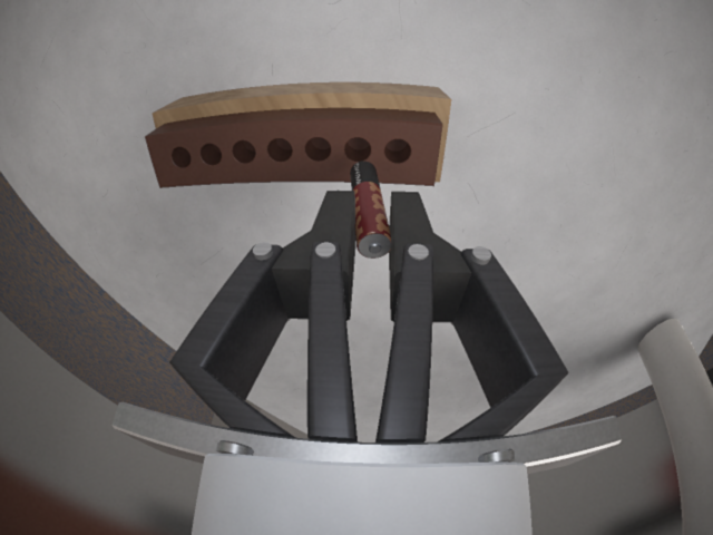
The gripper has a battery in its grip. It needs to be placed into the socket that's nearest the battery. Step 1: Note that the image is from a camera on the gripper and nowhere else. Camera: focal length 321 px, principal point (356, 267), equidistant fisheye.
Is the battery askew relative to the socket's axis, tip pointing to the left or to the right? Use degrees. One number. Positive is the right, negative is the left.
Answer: -6
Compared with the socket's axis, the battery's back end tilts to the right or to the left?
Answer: right
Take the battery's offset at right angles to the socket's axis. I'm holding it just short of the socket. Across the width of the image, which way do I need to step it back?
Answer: To the left.
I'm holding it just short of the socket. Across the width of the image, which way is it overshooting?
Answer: To the right.
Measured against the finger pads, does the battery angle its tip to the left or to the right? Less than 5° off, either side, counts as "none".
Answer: left
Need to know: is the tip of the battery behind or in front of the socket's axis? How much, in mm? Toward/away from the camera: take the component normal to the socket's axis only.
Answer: 2 mm behind
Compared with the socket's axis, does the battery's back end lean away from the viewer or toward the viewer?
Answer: away
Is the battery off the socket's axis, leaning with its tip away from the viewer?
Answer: no
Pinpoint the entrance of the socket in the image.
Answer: (357, 150)
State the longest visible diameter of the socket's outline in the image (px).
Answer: 27
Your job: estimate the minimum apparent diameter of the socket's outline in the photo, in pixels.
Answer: 24
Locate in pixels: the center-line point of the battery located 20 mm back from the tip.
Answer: (367, 200)
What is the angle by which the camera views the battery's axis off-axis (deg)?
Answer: 29
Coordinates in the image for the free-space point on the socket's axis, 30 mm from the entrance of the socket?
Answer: (354, 179)
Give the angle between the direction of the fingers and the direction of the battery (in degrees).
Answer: 6
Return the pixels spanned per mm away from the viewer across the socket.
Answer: 2.1
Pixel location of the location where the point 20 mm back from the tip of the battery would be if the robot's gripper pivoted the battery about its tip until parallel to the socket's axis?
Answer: (361, 196)
